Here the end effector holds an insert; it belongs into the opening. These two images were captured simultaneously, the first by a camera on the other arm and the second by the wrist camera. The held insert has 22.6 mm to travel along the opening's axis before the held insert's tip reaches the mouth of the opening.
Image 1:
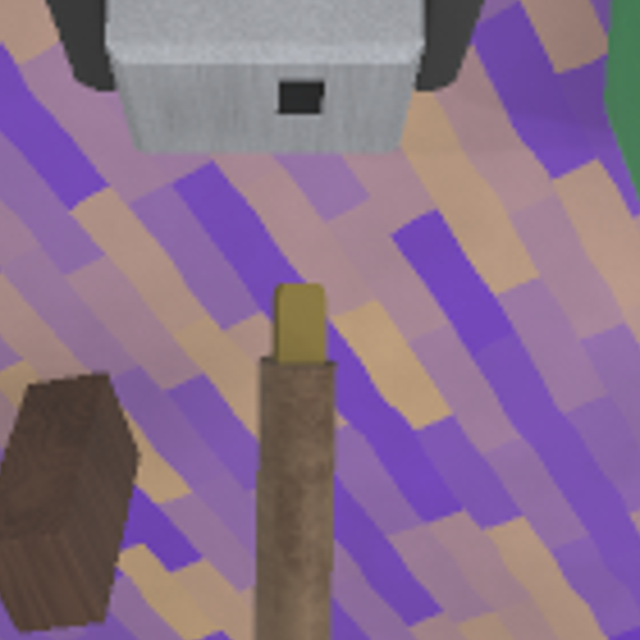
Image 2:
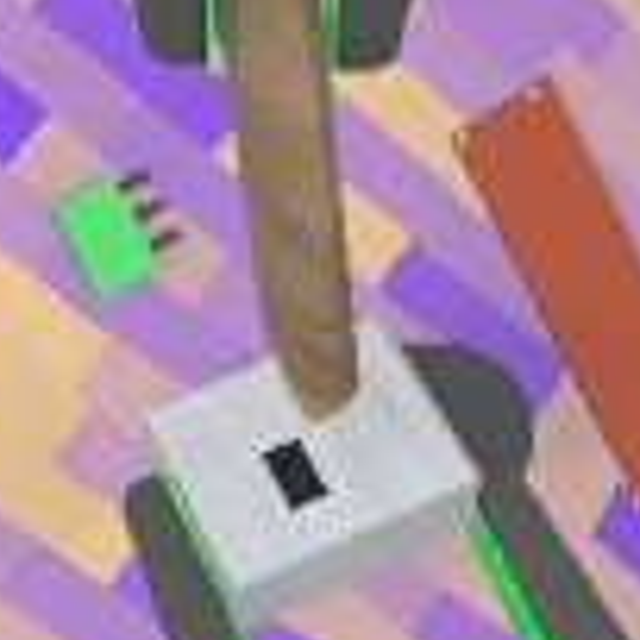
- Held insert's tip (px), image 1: (299, 283)
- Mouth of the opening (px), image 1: (300, 98)
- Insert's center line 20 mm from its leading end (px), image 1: (295, 473)
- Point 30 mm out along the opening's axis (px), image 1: (302, 359)
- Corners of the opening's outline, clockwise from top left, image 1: (277, 80), (324, 80), (322, 114), (277, 114)
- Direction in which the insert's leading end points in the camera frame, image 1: [0.02, -1.00, -0.04]
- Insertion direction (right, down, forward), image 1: [0.00, -0.96, 0.27]
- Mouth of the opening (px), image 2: (295, 473)
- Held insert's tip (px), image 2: (315, 398)
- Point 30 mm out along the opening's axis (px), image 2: (301, 342)
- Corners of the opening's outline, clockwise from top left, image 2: (260, 454), (298, 437), (330, 493), (292, 510)
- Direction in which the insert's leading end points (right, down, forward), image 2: [0.09, 0.75, 0.66]
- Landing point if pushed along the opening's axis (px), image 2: (309, 492)
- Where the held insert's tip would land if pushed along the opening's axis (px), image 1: (298, 86)
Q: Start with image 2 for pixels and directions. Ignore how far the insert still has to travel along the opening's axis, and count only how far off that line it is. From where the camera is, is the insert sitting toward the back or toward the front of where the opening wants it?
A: front
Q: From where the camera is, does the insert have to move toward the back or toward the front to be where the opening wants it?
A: back
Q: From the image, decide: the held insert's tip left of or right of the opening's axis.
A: Right
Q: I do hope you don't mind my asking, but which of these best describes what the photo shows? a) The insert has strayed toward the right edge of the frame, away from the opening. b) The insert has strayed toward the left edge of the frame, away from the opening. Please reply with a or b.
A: a
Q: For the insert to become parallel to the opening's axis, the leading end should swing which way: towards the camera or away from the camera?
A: Away
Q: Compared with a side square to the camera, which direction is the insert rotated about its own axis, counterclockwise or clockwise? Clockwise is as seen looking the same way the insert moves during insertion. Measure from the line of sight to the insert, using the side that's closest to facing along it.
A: Counterclockwise
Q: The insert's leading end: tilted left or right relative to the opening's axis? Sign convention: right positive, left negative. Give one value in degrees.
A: 7.8
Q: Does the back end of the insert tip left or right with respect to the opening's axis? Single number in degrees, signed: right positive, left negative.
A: -7.8
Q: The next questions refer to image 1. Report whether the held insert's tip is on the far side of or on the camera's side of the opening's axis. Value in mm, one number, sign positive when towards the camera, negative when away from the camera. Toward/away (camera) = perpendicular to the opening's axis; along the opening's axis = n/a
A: 3.0
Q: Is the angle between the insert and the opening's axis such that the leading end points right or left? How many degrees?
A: 1.6 degrees right
